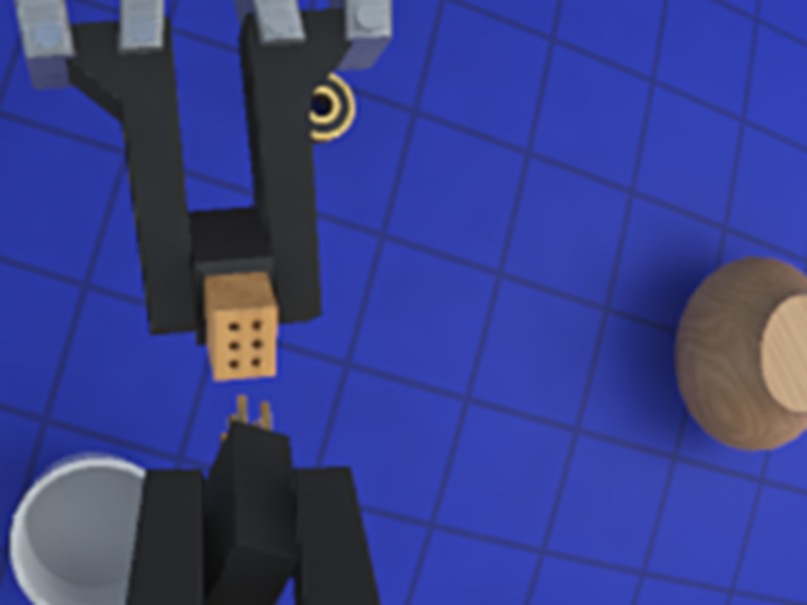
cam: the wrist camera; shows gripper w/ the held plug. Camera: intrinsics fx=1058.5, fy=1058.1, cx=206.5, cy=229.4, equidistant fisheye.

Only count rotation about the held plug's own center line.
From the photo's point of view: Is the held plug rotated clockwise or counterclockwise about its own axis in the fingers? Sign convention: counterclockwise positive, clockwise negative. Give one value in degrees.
-21
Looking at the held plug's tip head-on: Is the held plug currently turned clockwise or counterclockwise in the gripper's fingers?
Counterclockwise
